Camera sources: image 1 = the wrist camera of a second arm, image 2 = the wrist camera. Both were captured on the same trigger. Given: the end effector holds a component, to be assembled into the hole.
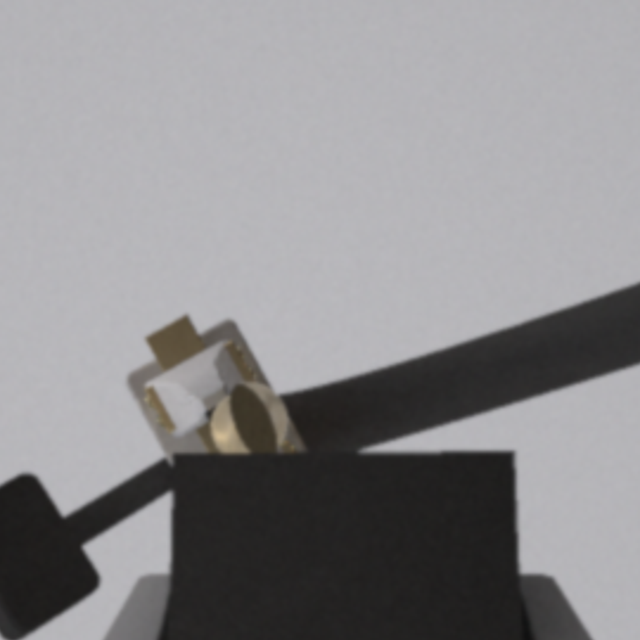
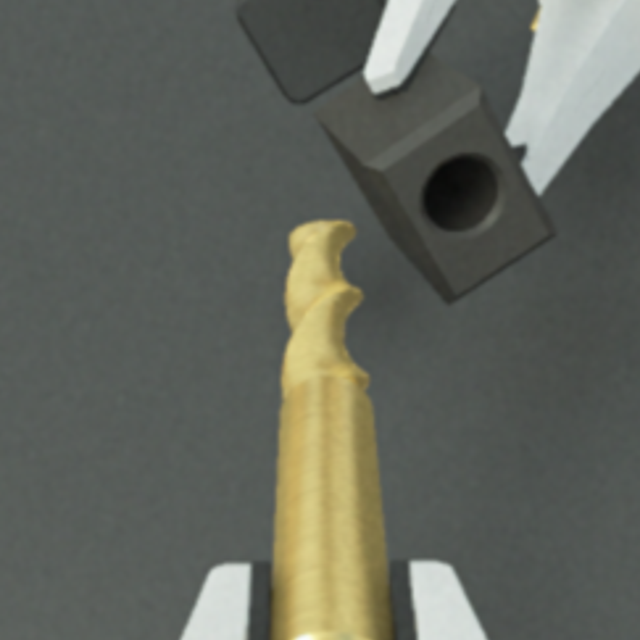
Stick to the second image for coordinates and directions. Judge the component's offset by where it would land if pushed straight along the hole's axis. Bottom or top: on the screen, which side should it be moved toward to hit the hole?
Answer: top
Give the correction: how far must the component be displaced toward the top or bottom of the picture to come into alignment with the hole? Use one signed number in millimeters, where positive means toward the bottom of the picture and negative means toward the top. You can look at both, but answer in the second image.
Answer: -4.8 mm
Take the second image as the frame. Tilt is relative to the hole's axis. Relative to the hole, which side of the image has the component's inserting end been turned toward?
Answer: Right
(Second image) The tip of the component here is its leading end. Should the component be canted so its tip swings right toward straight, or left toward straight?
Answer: Left
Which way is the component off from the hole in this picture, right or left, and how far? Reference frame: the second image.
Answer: Left, 27.9 mm
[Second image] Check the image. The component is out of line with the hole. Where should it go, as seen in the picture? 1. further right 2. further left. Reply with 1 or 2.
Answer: 1
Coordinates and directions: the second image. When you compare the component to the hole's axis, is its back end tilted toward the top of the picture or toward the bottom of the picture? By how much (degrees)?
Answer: 1° down
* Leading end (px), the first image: (253, 423)
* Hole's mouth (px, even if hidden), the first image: (331, 601)
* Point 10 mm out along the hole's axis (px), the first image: (332, 605)
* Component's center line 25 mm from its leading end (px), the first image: (248, 426)
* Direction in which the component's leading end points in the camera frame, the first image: [0.01, 0.01, -1.00]
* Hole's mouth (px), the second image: (463, 197)
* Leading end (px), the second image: (322, 235)
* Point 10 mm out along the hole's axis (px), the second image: (481, 213)
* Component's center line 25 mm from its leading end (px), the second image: (323, 286)
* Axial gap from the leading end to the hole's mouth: 3.9 mm
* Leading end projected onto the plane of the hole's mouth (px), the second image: (317, 229)
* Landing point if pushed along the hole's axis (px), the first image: (251, 417)
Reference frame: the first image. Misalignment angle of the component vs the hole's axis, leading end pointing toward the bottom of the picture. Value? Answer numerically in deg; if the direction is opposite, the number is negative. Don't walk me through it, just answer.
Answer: +12
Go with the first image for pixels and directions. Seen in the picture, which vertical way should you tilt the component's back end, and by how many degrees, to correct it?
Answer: Down, 12°
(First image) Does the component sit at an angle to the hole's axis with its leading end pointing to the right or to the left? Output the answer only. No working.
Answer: Right
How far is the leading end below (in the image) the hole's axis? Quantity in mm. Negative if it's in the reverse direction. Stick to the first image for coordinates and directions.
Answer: -26.2
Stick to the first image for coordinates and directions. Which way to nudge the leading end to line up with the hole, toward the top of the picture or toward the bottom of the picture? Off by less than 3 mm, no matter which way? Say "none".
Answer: Down
